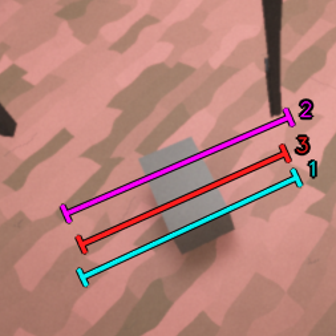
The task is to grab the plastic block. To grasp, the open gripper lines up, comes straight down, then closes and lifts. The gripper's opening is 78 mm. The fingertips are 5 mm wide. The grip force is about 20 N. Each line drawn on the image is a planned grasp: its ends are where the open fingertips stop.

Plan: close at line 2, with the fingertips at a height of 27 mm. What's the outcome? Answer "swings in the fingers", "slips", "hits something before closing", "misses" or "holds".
misses
